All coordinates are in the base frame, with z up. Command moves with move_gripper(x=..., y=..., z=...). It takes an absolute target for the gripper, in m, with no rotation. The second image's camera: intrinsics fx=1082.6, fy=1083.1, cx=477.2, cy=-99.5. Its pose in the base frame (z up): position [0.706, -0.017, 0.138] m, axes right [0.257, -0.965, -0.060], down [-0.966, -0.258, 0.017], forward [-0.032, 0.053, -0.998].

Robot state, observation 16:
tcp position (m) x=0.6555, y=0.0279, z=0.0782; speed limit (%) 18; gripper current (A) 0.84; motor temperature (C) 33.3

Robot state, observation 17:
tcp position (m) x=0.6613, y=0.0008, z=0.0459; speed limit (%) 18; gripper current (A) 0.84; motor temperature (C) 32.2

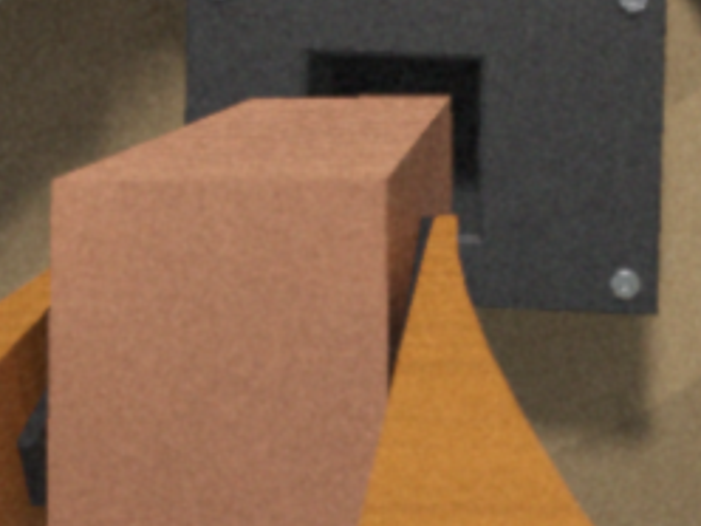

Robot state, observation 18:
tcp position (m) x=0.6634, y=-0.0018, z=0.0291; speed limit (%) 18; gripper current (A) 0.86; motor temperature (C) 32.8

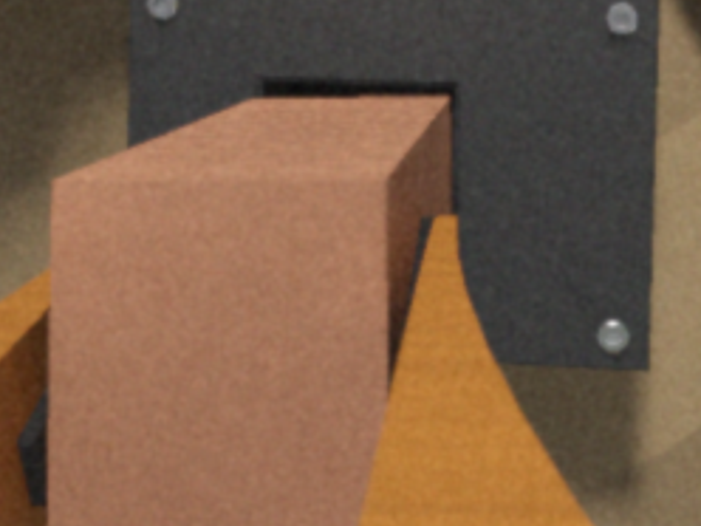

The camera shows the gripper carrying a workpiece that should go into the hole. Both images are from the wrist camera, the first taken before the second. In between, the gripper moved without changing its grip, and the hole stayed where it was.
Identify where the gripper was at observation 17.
x=0.6613, y=0.0008, z=0.0459

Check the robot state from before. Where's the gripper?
x=0.6634, y=-0.0018, z=0.0291

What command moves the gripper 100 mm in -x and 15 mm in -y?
move_gripper(x=0.5634, y=-0.0168, z=0.0291)
